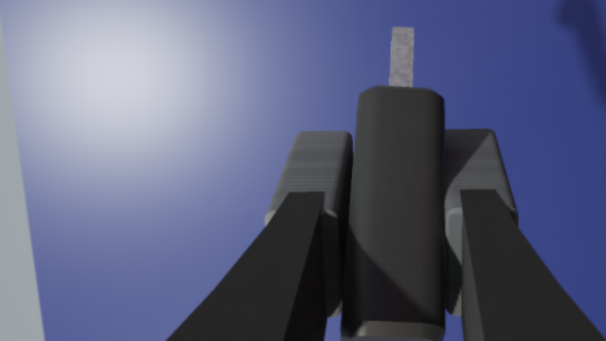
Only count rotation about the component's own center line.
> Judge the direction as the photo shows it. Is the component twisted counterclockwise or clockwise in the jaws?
Clockwise
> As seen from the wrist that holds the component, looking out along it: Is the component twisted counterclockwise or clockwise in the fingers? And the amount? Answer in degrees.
Clockwise, 4.4°
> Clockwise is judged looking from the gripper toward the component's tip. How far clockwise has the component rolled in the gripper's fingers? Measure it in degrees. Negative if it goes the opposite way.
4.4
